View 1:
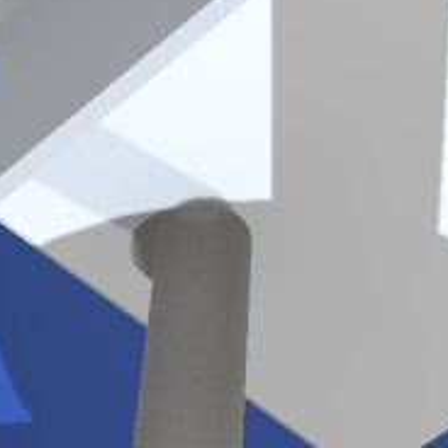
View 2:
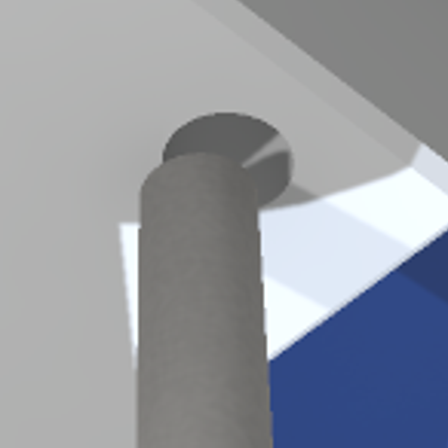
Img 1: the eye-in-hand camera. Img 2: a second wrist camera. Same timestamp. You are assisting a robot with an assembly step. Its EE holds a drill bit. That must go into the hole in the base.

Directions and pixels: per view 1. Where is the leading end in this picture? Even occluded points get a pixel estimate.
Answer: [205, 233]
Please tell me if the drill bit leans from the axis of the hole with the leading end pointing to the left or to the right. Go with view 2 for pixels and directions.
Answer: Left
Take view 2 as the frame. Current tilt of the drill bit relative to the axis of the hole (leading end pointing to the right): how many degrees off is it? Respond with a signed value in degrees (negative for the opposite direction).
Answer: -4
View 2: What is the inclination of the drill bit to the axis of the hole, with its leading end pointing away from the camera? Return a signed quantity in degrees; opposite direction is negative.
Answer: 0
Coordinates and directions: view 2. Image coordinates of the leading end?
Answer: [198, 190]
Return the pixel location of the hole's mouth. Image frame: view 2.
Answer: [228, 163]
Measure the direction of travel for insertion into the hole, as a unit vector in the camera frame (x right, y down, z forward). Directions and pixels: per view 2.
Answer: [-0.01, -0.49, 0.87]
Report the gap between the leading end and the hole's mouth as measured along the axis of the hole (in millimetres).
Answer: 0 mm
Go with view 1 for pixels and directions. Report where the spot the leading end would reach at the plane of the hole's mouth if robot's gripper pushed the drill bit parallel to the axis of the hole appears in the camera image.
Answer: [205, 230]
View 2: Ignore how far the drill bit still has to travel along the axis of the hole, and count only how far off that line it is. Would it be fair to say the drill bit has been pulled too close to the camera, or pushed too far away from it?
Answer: pushed
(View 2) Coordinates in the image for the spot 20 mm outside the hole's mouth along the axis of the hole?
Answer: [214, 368]
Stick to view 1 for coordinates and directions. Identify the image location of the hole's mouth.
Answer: [181, 248]
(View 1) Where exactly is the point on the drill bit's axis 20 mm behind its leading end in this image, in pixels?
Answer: [191, 396]
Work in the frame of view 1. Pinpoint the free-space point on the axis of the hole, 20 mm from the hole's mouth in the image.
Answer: [182, 412]
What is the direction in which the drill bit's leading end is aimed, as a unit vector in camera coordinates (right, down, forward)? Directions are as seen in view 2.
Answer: [-0.08, -0.49, 0.87]
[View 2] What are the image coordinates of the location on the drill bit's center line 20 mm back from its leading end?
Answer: [203, 396]
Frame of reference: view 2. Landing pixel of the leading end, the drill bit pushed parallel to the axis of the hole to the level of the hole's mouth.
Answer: [198, 186]
